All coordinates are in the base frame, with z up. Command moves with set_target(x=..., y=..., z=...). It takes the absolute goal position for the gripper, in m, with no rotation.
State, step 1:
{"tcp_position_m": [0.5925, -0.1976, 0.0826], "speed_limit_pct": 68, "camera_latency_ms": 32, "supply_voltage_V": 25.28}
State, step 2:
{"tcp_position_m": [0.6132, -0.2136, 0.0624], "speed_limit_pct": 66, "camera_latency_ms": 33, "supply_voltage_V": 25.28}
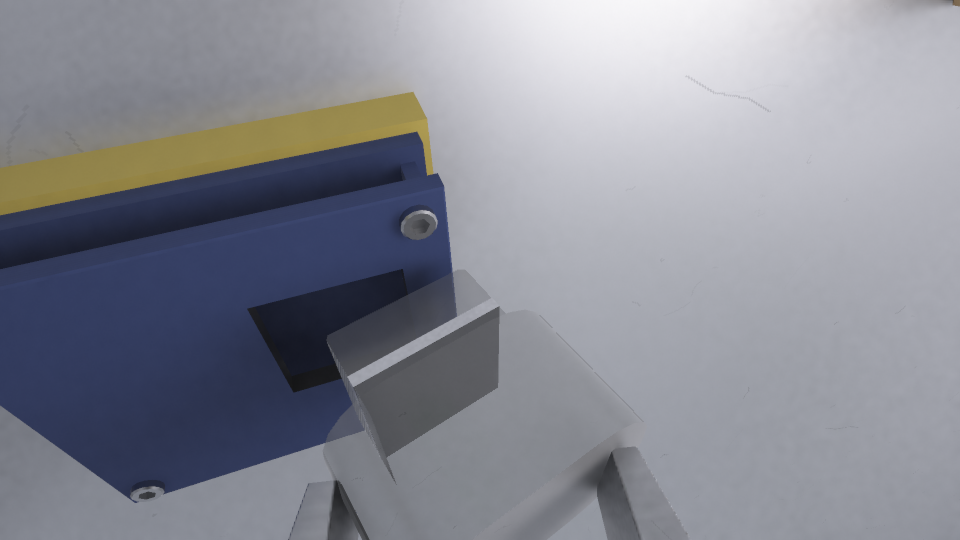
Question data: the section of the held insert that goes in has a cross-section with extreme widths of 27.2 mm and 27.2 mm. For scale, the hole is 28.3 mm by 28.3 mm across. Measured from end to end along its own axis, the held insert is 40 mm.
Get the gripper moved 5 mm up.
set_target(x=0.6132, y=-0.2136, z=0.0674)
